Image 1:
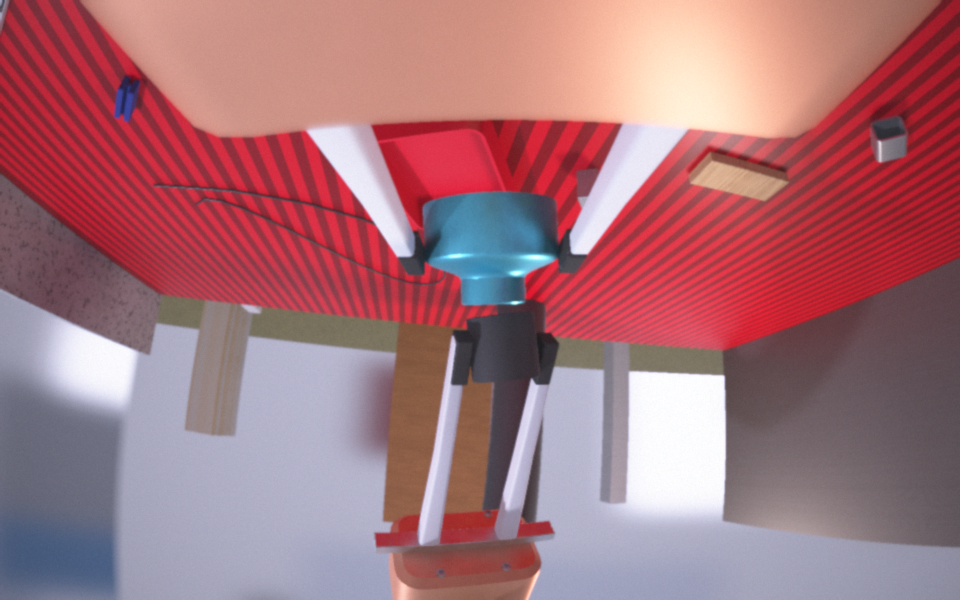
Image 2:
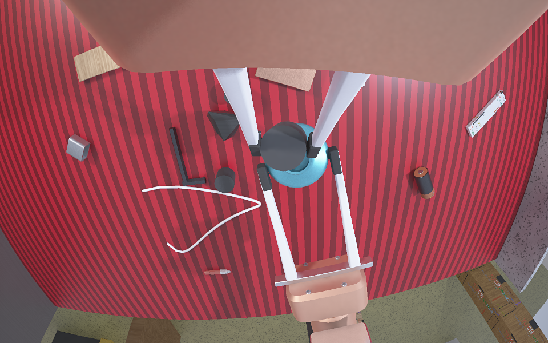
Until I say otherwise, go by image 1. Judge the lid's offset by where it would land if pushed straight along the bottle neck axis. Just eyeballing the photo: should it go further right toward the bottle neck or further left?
It should go further left.
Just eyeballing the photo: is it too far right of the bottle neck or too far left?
It's too far right.
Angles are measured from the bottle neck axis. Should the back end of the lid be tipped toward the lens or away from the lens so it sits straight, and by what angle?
Away from the lens, 5°
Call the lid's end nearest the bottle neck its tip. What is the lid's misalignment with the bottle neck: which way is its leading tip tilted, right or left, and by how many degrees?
Left, 4 degrees
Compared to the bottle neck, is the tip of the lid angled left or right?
Left.
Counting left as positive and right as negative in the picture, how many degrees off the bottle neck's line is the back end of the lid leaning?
-4°
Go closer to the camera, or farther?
Closer.
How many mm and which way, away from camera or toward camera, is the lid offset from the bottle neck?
13 mm away from the camera.
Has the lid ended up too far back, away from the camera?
Yes
